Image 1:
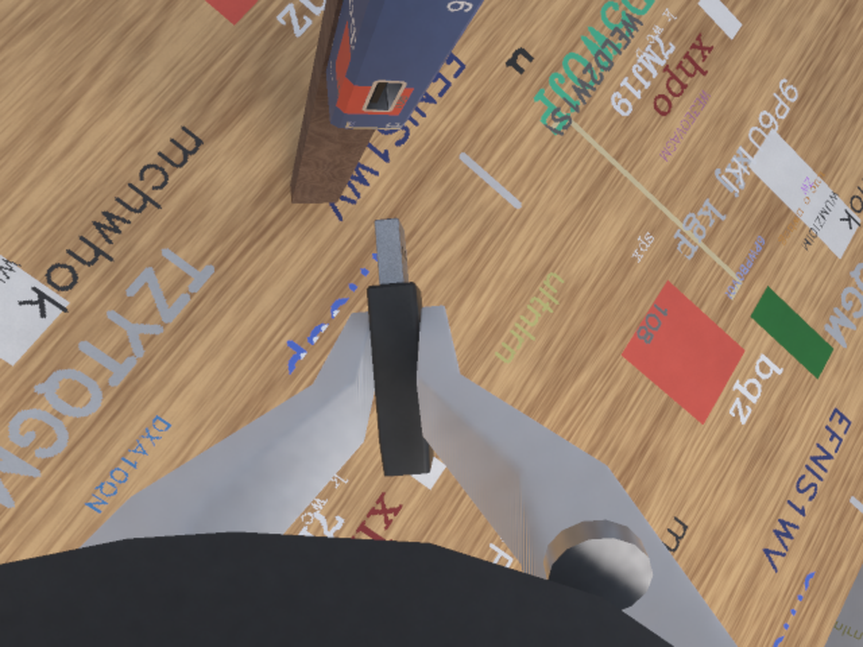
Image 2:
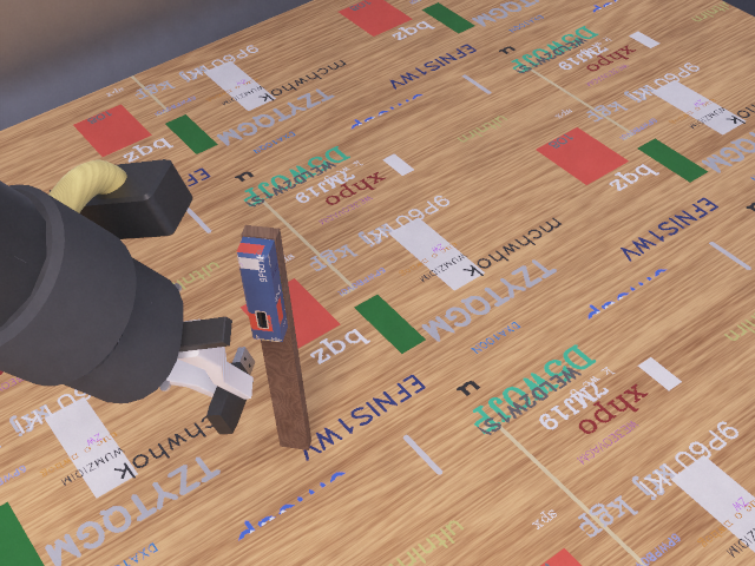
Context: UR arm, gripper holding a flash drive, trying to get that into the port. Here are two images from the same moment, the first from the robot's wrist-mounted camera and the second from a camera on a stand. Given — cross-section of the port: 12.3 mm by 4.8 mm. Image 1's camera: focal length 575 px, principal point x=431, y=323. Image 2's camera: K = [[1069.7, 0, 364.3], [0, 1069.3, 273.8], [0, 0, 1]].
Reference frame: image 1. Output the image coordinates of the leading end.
x=390, y=225

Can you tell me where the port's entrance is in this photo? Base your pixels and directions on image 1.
x=383, y=96

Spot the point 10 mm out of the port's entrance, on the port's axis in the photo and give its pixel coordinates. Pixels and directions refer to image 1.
x=387, y=148

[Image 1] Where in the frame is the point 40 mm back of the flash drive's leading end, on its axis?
x=407, y=434

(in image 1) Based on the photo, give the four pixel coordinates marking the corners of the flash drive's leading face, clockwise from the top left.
x=373, y=219, x=398, y=217, x=404, y=229, x=382, y=232

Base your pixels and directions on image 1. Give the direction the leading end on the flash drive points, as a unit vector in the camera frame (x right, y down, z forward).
[-0.08, -1.00, 0.03]

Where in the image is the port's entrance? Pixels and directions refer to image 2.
x=262, y=319

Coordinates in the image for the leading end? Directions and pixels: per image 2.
x=246, y=354

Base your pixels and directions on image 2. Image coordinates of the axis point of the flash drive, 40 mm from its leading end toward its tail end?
x=223, y=415

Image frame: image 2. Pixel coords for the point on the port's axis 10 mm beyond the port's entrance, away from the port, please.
x=256, y=333

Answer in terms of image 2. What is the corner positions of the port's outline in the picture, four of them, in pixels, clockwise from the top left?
x=256, y=311, x=264, y=312, x=267, y=328, x=259, y=327

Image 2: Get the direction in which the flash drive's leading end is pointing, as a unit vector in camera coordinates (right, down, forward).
[0.21, -0.69, 0.69]

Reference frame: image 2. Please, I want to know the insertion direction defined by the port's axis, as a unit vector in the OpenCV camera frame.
[0.21, -0.70, 0.69]

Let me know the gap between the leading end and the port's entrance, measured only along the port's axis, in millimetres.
25.0 mm

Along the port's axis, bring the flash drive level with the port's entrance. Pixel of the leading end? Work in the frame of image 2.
x=260, y=319

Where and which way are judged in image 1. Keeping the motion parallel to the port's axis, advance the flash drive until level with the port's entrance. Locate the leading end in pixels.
x=378, y=96

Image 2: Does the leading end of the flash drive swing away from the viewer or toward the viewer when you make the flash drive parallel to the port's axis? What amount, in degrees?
0°

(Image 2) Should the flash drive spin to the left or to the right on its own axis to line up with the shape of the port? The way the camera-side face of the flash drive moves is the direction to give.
right

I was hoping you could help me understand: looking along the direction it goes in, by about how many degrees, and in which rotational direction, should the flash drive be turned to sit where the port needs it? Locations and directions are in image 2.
20° clockwise

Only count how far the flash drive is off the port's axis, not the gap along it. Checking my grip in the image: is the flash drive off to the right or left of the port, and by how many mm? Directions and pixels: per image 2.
Left, 0.9 mm

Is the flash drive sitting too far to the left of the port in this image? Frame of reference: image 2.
Yes

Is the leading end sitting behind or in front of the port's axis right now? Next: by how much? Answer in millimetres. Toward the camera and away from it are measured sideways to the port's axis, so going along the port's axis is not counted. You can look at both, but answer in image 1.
in front, 0.4 mm
